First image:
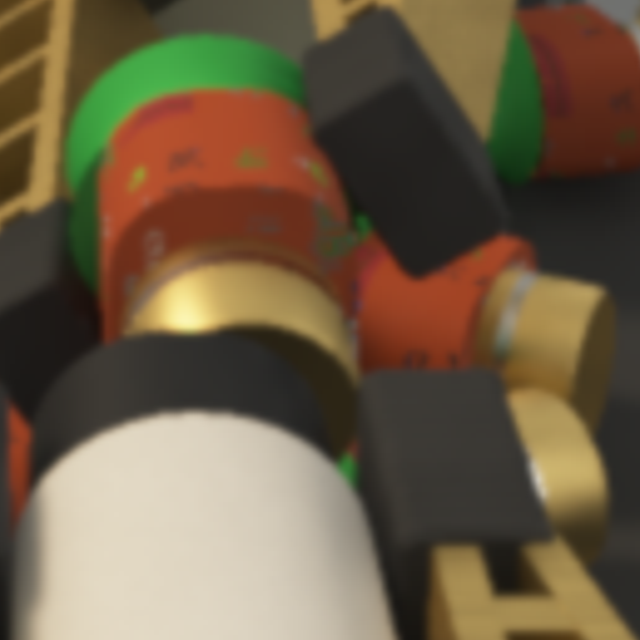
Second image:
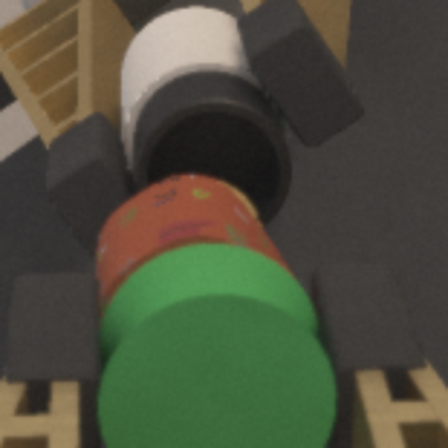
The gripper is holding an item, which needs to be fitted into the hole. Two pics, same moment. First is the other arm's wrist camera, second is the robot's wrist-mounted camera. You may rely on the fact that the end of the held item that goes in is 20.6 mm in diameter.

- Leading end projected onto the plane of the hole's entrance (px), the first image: (257, 480)
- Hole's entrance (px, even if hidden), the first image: (177, 449)
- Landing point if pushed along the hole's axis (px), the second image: (190, 213)
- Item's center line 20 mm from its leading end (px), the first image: (224, 284)
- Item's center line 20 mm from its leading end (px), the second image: (203, 305)
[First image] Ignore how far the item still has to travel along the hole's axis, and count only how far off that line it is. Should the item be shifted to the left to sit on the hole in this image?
Yes
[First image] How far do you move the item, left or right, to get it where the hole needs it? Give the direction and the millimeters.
6.1 mm left
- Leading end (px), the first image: (246, 416)
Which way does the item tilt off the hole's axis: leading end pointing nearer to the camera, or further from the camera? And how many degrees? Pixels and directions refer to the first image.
0°
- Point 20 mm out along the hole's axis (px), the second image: (224, 232)
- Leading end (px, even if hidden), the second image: (193, 237)
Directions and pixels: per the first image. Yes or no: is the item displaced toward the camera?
No
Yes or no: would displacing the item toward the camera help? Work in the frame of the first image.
Yes
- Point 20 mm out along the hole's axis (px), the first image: (161, 309)
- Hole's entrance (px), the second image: (213, 174)
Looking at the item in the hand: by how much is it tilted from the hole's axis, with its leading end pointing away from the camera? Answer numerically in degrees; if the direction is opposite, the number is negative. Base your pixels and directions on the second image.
0
